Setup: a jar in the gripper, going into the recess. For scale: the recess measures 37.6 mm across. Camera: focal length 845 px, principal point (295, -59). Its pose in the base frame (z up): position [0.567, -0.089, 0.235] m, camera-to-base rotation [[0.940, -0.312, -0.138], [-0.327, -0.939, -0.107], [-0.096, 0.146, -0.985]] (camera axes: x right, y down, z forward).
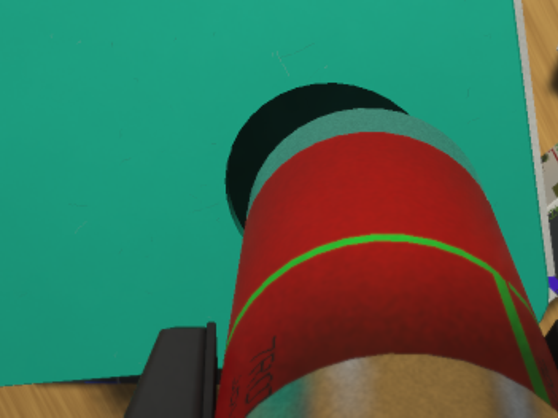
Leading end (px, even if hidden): (366, 214)
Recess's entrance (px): (332, 187)
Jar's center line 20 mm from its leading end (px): (375, 293)
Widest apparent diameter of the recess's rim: 217 px
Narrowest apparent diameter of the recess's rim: 202 px
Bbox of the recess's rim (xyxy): [225, 82, 441, 287]
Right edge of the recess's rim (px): (441, 198)
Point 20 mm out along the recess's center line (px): (325, 244)
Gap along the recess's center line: 17 mm
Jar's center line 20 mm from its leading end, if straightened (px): (364, 286)
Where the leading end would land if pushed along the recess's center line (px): (367, 168)
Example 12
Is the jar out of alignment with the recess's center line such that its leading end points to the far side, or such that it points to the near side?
Near side
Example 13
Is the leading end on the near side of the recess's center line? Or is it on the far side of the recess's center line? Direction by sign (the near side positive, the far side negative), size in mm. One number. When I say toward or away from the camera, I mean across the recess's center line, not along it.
4
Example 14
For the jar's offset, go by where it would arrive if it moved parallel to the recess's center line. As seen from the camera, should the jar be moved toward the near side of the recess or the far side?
far
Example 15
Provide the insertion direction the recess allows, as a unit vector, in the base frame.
[0.00, 0.00, -1.00]
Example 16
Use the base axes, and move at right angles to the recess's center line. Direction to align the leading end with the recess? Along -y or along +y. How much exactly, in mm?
2 mm -y
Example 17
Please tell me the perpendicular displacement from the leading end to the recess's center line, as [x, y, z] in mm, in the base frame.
[-7.0, -1.5, 0.0]
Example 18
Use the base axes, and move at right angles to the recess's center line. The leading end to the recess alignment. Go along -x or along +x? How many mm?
7 mm -x
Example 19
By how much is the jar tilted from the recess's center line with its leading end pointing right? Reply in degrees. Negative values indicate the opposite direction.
-4
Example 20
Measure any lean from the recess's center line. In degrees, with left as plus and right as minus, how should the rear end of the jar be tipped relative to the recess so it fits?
+4°
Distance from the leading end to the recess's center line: 7 mm
